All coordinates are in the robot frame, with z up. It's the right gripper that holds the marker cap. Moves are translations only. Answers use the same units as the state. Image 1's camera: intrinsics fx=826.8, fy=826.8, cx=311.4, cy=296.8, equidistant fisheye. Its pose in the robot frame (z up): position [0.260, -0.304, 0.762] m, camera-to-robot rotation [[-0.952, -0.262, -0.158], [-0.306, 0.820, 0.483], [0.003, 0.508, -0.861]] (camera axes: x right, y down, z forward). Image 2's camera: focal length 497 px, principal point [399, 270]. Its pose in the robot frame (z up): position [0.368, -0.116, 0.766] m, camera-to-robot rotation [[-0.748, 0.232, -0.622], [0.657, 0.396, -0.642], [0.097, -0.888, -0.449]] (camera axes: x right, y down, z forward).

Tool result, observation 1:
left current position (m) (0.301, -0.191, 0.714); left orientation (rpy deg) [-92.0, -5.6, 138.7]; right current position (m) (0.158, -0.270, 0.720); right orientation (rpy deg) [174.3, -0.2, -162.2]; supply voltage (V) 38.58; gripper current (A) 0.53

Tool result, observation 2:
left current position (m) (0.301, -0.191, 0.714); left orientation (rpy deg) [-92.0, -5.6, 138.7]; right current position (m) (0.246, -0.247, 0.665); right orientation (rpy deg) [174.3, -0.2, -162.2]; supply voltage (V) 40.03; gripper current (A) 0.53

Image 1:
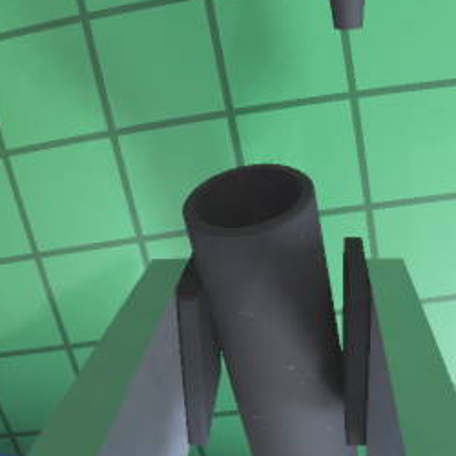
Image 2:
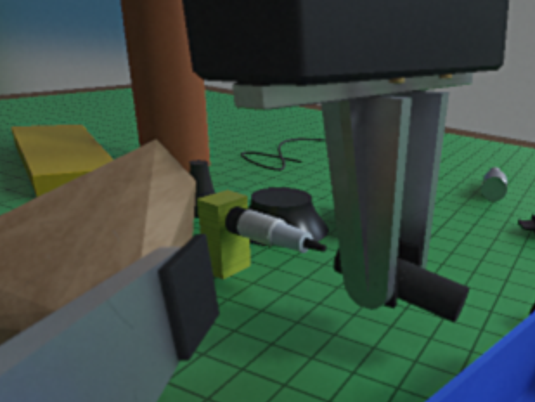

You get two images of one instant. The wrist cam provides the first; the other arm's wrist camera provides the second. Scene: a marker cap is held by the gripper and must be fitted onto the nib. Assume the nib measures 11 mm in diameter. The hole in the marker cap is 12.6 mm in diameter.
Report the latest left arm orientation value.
[-92.0, -5.6, 138.7]

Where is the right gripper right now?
(0.246, -0.247, 0.665)

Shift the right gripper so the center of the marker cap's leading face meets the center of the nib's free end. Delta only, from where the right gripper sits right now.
(-0.005, -0.021, -0.007)

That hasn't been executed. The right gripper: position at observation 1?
(0.158, -0.270, 0.720)
